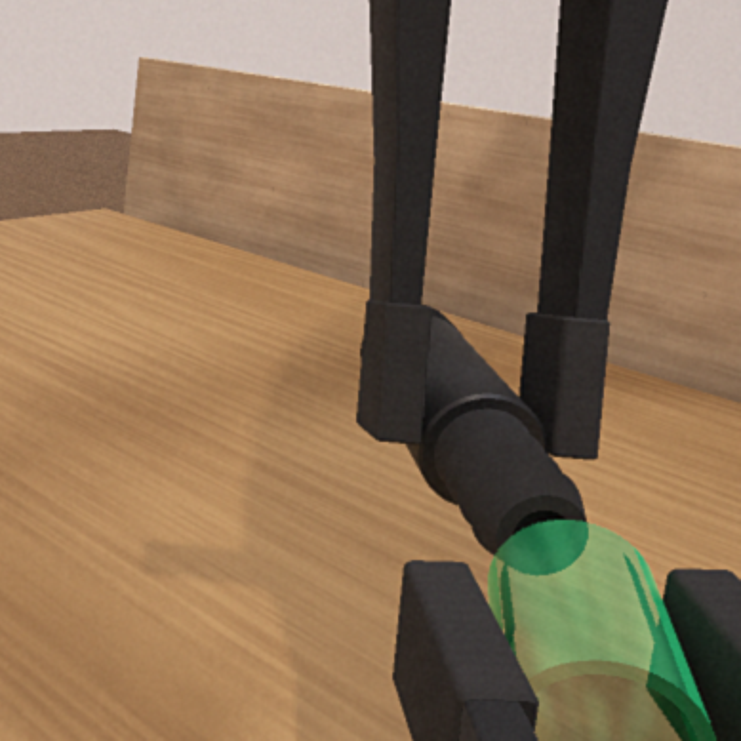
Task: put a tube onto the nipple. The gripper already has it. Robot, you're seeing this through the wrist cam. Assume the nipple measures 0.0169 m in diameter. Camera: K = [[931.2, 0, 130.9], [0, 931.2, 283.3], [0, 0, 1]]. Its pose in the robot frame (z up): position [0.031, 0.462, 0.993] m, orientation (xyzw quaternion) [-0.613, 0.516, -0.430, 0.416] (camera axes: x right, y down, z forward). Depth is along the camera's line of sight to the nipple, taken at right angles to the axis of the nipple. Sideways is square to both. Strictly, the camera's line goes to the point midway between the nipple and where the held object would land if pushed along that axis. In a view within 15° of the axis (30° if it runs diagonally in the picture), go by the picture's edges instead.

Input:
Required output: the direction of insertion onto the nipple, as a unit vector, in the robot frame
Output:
[1.00, 0.05, -0.02]
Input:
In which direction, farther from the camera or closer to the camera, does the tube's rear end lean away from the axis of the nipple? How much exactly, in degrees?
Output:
9 degrees closer
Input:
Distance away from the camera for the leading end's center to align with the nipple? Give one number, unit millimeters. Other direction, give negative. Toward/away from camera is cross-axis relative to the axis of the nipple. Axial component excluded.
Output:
0
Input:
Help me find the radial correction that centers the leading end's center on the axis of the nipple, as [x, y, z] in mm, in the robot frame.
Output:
[0.1, -0.8, 0.8]
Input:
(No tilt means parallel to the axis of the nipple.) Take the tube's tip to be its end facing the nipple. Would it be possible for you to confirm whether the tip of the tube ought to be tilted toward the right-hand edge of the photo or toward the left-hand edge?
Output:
It ought to be tilted toward the left-hand edge.
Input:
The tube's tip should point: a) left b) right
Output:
a
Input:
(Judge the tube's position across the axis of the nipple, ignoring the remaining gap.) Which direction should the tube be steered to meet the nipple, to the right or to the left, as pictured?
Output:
It should be steered to the right.
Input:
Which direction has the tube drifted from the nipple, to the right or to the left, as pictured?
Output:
It has drifted to the left.
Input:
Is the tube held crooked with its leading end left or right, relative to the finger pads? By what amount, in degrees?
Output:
15 degrees right
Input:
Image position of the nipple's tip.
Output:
(542, 536)
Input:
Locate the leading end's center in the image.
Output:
(569, 588)
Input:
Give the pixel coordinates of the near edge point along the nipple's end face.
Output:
(518, 502)
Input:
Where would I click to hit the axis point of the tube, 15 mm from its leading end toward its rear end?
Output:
(585, 657)
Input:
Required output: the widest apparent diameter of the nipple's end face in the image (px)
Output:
93
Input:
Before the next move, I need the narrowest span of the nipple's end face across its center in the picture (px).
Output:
79
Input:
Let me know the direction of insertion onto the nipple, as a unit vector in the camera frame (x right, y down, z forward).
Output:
[0.05, -0.26, 0.96]
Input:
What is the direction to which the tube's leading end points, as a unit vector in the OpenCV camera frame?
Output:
[0.31, -0.25, 0.92]
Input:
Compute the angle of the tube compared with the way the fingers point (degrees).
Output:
15
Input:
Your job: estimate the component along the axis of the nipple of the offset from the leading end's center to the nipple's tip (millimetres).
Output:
12
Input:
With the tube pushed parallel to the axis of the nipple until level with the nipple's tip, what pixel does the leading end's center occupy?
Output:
(535, 540)
